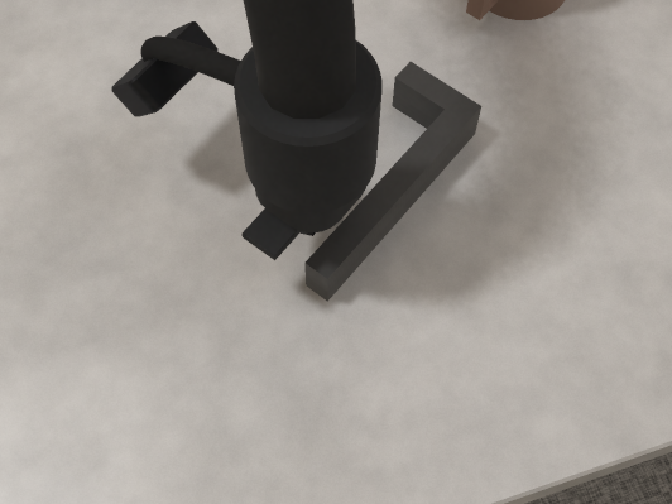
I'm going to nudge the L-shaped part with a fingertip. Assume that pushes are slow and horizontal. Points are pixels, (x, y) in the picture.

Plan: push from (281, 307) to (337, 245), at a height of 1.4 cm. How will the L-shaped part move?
It slides along with almost no turn.
